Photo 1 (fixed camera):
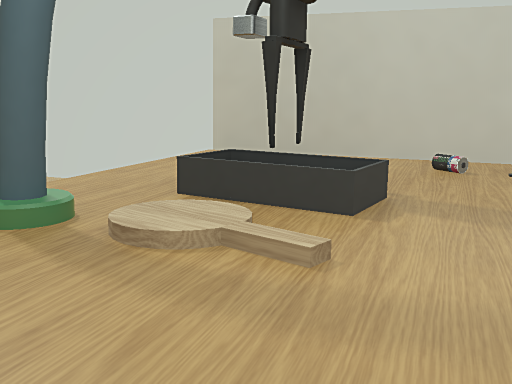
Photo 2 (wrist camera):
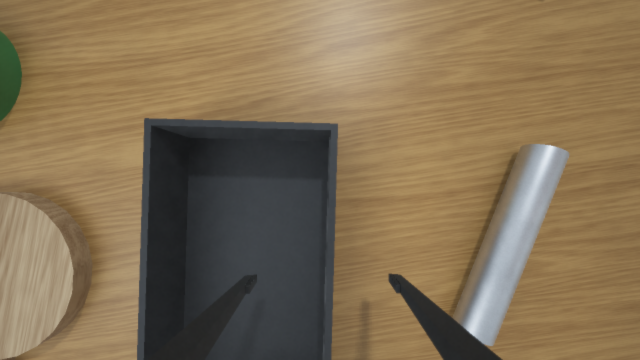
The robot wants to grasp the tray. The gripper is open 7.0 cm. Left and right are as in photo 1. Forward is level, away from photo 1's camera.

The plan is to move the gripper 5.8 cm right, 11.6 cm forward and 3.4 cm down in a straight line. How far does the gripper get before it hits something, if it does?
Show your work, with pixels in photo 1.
Path of the gripper's tip: [285, 145] to [320, 162]
Height above the table: 5.3 cm to 1.9 cm
After 4.0 cm, a finger hits the tray at [287, 153].
Answer: About 4.0 cm
